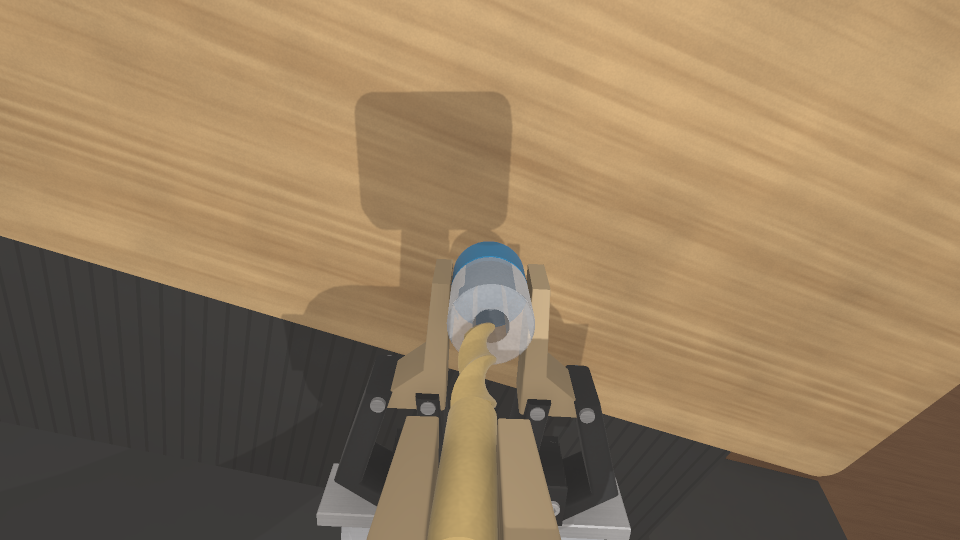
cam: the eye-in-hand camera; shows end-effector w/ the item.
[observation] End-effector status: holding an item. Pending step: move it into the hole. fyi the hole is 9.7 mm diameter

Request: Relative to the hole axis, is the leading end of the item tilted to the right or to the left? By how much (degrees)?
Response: Right, 1°
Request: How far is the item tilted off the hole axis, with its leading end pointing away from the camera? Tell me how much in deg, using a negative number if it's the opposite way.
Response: 7
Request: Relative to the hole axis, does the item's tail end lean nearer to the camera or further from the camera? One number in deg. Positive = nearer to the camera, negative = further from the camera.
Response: 7
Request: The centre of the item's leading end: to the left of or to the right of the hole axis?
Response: Left
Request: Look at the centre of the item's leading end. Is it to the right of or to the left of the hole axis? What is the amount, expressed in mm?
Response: Left, 3.0 mm
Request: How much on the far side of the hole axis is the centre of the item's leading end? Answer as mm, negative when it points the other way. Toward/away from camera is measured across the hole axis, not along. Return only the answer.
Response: 1.4
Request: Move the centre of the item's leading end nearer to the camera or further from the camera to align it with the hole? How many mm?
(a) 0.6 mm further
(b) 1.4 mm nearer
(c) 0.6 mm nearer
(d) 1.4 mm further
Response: b
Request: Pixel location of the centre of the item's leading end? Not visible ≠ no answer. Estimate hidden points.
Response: (479, 332)
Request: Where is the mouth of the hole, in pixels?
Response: (490, 326)
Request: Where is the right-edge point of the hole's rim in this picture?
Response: (509, 325)
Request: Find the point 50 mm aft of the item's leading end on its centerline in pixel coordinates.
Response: (471, 426)
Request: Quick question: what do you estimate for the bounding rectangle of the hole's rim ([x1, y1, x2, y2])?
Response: [472, 308, 509, 342]
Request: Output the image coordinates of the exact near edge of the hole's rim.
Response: (490, 308)
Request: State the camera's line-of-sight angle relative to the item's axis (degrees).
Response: 19°
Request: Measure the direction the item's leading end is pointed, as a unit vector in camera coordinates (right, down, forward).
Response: [0.04, -0.22, 0.97]
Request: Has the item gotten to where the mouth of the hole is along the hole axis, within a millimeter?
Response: Yes
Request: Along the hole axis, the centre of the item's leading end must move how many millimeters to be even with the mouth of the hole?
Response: 0.4 mm
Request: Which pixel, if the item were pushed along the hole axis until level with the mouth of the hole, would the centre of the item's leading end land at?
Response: (479, 331)
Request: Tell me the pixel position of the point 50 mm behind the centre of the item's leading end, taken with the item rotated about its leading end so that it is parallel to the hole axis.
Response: (479, 456)
